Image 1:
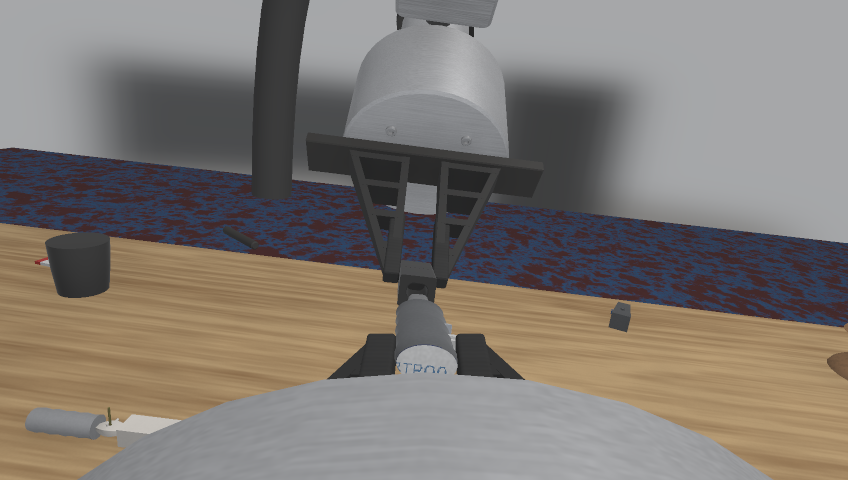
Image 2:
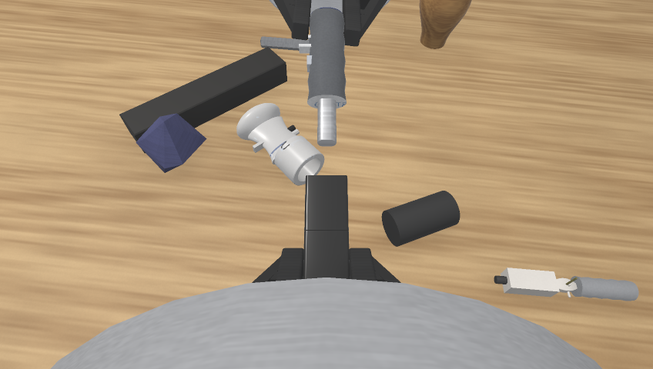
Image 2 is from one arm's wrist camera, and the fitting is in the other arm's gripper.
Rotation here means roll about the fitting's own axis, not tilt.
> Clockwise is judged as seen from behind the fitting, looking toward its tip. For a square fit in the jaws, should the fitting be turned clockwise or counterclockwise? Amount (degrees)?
Counterclockwise, 7 degrees
